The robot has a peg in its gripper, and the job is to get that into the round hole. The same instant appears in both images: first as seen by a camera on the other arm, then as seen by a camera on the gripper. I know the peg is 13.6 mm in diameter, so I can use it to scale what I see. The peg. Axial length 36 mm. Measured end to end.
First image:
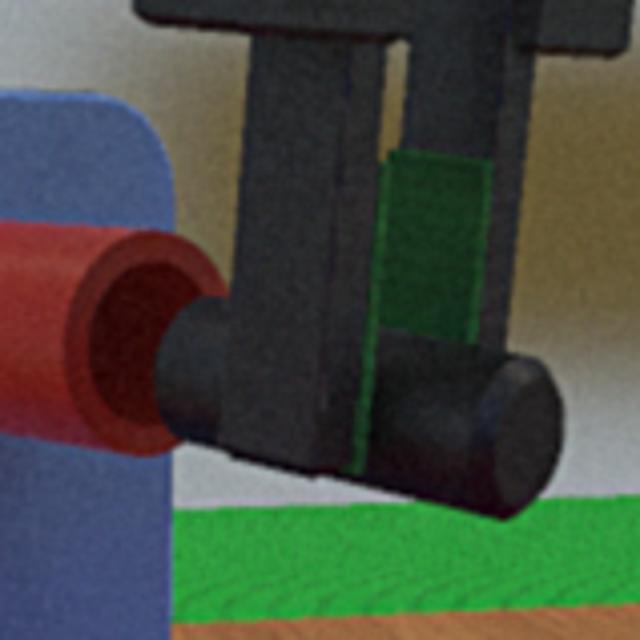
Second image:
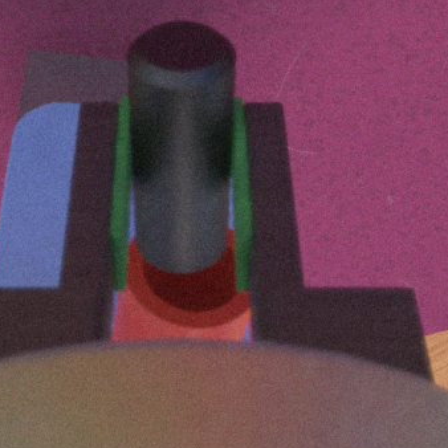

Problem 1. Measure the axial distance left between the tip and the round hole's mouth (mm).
3.1 mm
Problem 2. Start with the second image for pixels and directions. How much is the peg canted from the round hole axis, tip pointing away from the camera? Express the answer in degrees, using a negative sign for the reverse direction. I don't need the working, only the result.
-4
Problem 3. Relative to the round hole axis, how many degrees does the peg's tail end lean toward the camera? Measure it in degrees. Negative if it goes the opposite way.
-4
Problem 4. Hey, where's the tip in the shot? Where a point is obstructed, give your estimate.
(181, 244)
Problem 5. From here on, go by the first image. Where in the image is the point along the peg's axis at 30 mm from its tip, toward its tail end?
(469, 428)
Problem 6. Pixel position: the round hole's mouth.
(152, 344)
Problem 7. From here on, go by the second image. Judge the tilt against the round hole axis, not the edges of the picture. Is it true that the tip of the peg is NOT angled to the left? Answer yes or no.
yes
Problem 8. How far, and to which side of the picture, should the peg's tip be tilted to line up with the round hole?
9° to the left
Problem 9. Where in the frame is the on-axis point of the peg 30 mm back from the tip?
(181, 83)
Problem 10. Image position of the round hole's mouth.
(192, 269)
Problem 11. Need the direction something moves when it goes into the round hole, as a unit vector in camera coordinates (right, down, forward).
[-0.14, 0.66, 0.74]
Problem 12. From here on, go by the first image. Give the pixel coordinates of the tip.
(192, 367)
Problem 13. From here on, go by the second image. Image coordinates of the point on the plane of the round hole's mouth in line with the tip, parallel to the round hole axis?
(178, 257)
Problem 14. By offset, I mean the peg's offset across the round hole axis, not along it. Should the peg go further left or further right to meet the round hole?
right
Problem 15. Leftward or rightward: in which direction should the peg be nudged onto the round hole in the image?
Rightward
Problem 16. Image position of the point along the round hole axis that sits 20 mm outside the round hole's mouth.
(214, 182)
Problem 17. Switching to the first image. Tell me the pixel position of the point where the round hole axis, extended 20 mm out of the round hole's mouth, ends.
(306, 362)
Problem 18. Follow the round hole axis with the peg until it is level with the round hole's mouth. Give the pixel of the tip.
(170, 364)
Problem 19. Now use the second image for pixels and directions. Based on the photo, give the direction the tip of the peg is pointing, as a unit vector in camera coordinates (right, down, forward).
[0.00, 0.73, 0.68]
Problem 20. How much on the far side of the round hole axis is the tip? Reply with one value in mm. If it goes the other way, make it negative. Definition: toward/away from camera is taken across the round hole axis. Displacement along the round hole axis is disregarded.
1.6
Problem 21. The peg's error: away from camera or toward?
Away from the camera.
